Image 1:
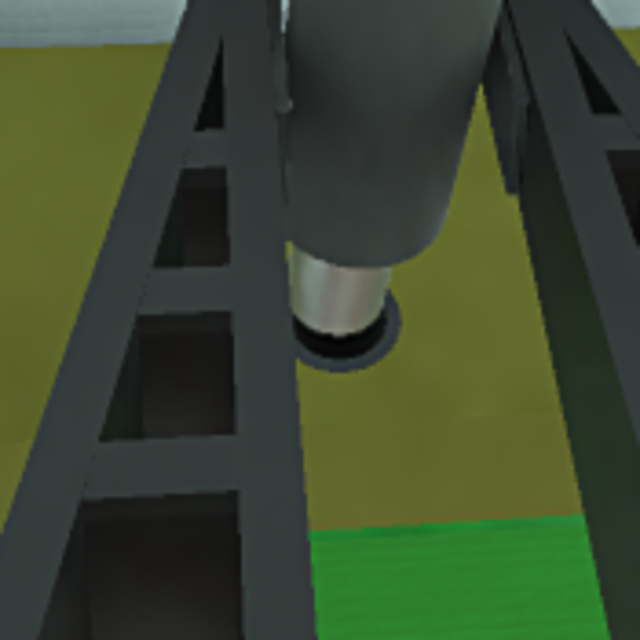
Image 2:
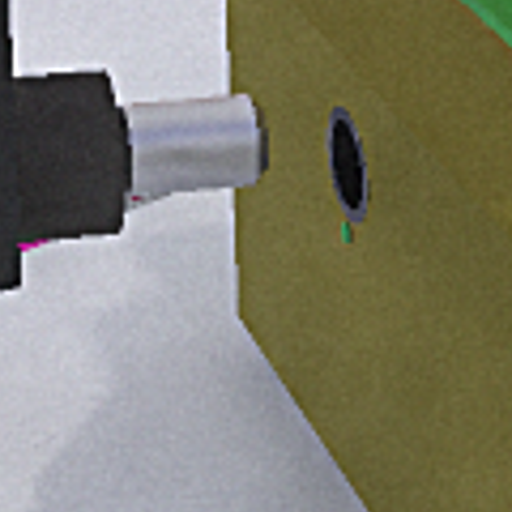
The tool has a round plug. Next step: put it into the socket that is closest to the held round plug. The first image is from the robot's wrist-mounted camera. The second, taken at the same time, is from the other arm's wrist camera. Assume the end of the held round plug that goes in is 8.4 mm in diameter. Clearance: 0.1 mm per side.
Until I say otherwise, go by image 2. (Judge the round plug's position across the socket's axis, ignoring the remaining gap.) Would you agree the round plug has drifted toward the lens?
Yes
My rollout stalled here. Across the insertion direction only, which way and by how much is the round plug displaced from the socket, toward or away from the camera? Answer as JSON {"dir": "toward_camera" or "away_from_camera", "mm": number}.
{"dir": "toward_camera", "mm": 3.1}
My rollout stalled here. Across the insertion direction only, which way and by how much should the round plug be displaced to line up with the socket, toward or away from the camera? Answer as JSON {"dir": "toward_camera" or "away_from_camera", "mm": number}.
{"dir": "away_from_camera", "mm": 3.1}
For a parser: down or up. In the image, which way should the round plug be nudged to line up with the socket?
down
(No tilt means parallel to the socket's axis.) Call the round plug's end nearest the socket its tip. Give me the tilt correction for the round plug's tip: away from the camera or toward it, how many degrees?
Away from the camera, 3.9°
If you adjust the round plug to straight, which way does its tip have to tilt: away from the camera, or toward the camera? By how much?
Away from the camera, 3.9 degrees
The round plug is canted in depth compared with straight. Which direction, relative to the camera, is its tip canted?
Toward the camera
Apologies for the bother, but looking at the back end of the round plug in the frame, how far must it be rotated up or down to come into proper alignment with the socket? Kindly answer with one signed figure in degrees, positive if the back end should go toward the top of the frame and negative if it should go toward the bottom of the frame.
-4.4°
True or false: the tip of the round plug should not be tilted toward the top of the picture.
False
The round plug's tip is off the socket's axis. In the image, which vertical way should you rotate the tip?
Up
